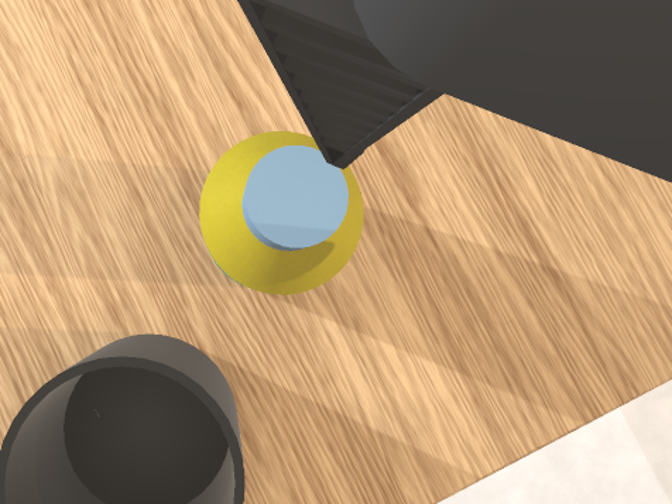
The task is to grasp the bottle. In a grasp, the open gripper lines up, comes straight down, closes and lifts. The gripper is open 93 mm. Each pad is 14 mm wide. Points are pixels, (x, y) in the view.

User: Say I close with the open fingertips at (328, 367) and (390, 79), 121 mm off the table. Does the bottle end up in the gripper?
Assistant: No
